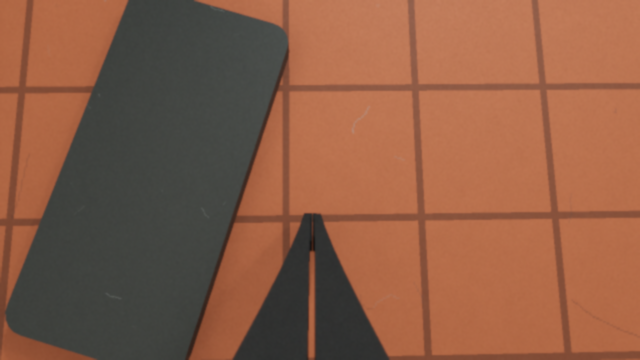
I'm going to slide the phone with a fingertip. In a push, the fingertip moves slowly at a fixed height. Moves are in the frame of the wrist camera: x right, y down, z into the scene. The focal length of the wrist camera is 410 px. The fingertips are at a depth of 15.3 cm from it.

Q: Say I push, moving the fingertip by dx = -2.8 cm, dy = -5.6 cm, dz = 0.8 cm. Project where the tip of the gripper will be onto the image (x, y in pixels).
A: [241, 71]

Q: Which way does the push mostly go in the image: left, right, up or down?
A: up

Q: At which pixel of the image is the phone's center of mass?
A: [158, 171]

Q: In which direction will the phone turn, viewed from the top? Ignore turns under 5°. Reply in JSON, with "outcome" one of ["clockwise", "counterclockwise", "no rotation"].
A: {"outcome": "counterclockwise"}
